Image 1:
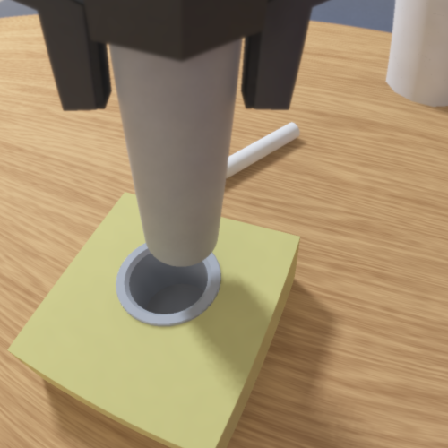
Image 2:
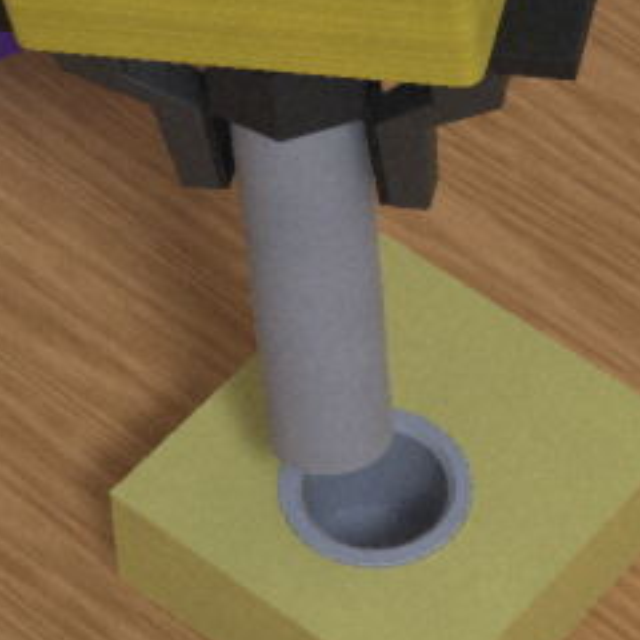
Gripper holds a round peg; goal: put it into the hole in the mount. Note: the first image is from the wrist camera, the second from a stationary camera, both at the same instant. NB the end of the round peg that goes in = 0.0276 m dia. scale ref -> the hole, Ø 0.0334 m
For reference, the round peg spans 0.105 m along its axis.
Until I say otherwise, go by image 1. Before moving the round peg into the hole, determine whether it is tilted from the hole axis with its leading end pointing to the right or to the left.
Left
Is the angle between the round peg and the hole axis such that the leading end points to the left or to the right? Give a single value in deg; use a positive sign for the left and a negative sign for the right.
+5
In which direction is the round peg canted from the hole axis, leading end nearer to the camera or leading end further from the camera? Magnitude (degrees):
Further, 13°
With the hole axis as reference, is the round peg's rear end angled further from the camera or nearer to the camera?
Nearer
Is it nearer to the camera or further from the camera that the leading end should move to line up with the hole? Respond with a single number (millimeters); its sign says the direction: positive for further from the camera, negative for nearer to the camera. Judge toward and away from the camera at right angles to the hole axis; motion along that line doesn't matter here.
-2.3
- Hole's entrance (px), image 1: [167, 277]
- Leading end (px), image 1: [181, 232]
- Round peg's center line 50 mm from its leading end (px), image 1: [178, 143]
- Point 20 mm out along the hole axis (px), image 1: [157, 247]
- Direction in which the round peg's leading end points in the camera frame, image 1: [0.00, 0.59, 0.81]
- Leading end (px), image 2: [331, 433]
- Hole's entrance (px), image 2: [374, 483]
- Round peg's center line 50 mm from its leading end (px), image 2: [312, 250]
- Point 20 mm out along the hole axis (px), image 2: [376, 430]
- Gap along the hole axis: 22.2 mm
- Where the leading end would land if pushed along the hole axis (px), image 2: [331, 491]
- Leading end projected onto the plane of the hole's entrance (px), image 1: [189, 266]
